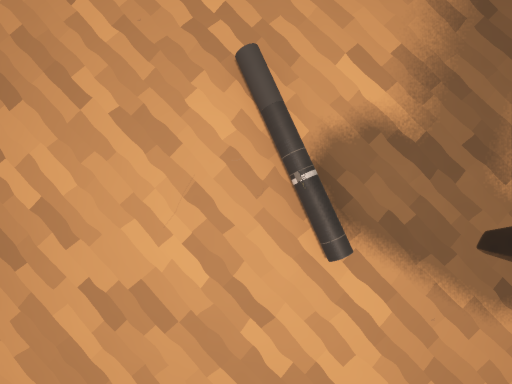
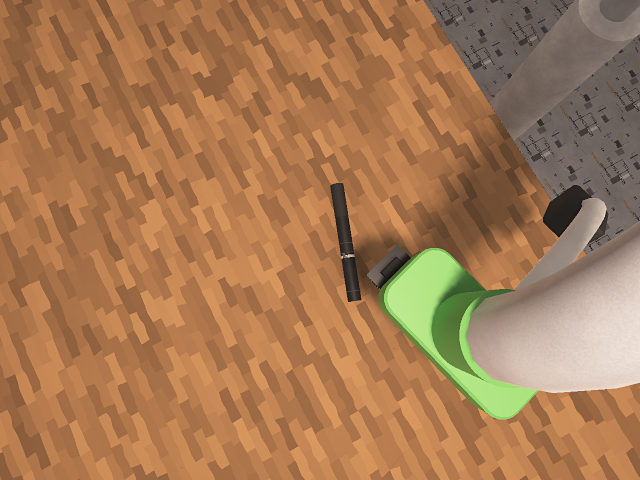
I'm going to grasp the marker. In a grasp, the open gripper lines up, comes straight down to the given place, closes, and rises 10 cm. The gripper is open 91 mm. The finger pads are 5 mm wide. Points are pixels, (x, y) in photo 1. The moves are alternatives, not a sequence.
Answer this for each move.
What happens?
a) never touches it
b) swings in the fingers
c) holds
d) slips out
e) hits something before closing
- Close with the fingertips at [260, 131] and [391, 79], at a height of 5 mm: c
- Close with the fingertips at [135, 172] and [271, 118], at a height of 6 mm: e
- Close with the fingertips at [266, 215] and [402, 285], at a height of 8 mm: d
